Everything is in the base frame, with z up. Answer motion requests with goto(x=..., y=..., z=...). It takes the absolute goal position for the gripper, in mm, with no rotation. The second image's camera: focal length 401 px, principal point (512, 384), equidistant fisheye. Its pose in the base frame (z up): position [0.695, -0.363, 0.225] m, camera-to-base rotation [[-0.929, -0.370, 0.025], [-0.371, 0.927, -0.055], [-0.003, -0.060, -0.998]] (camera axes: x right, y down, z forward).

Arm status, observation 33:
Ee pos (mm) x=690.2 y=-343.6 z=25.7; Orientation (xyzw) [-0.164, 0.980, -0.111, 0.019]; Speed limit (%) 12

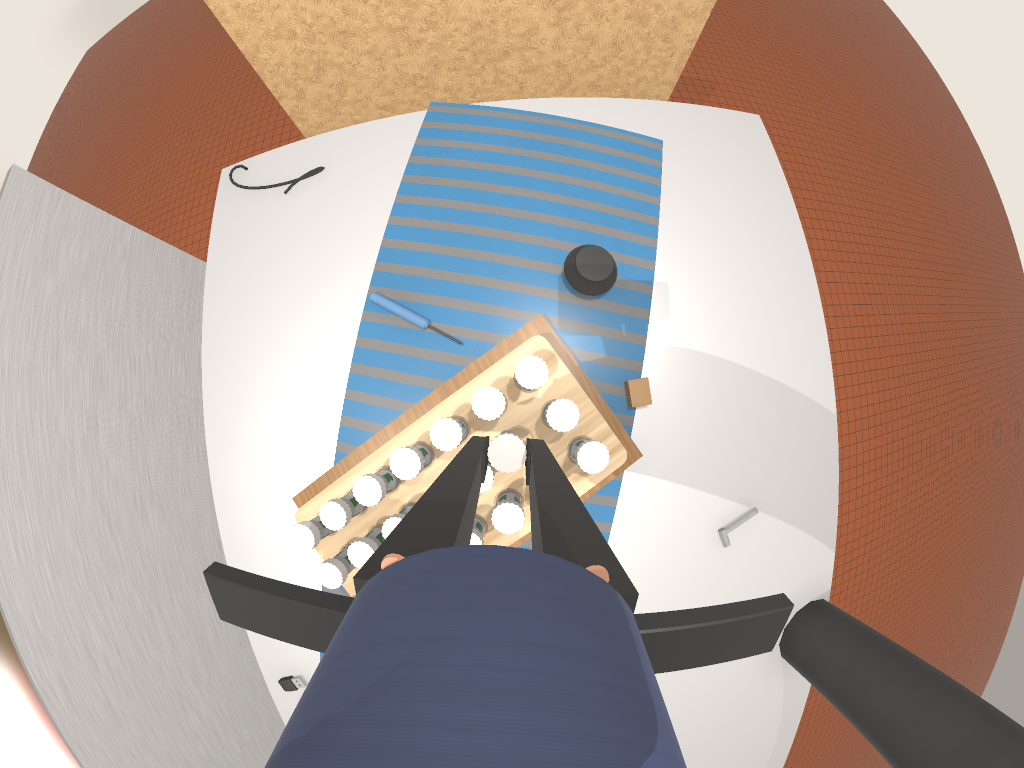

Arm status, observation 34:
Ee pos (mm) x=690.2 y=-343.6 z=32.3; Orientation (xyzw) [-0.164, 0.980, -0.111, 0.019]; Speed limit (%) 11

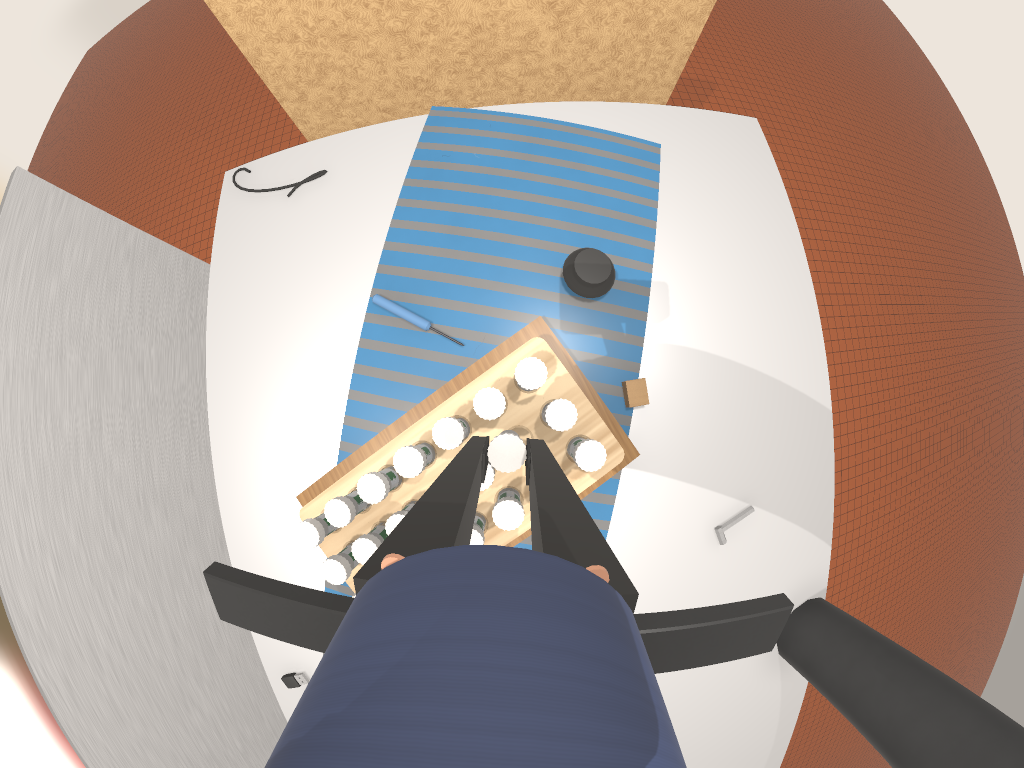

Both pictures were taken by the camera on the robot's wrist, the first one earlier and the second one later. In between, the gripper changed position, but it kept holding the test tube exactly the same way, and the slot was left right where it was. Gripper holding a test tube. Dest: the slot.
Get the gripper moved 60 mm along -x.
goto(x=630.2, y=-343.6, z=32.3)
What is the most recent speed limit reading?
11%
